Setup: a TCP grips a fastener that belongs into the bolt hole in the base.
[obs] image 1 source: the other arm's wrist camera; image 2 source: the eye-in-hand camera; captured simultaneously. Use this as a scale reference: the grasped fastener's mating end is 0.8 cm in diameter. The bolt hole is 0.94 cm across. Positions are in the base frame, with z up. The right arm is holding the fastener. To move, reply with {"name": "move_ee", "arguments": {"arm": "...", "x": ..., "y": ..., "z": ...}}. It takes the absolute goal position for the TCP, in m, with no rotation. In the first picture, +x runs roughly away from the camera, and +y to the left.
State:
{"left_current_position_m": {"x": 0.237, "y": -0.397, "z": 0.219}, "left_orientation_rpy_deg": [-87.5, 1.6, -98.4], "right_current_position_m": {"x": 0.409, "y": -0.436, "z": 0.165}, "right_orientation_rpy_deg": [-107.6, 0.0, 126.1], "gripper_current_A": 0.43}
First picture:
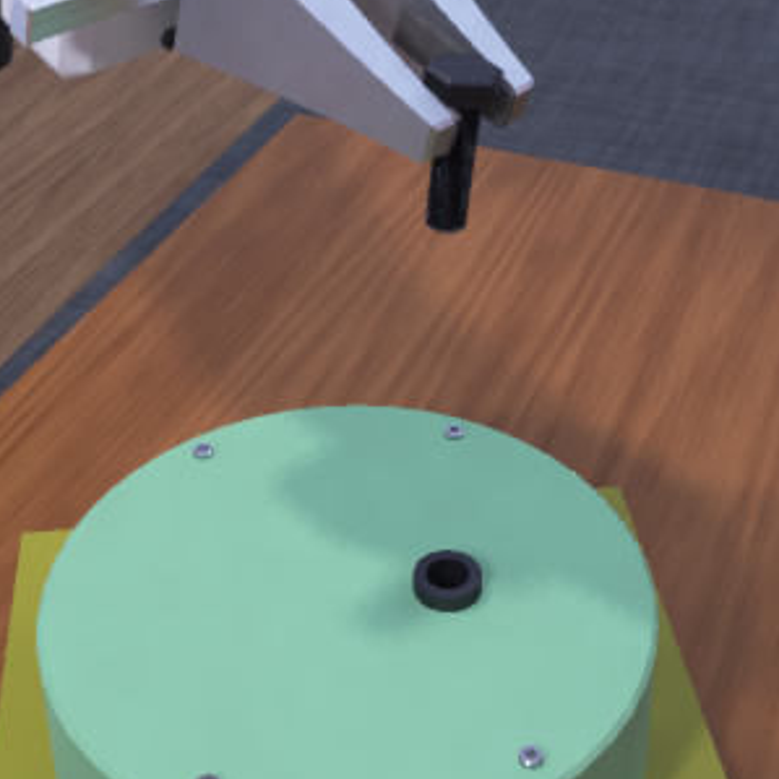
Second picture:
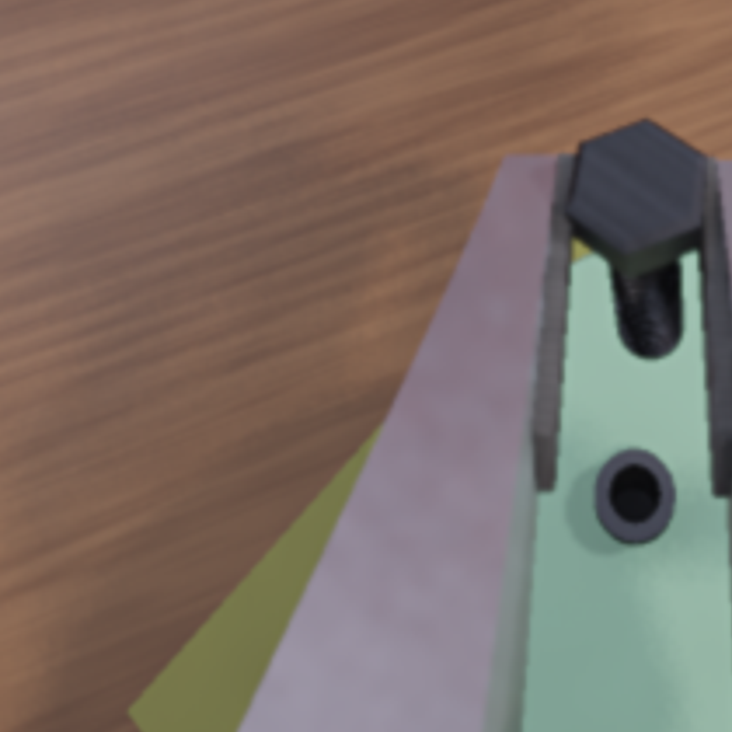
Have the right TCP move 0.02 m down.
{"name": "move_ee", "arguments": {"arm": "right", "x": 0.409, "y": -0.436, "z": 0.145}}
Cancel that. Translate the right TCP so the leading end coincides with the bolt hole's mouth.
{"name": "move_ee", "arguments": {"arm": "right", "x": 0.408, "y": -0.437, "z": 0.080}}
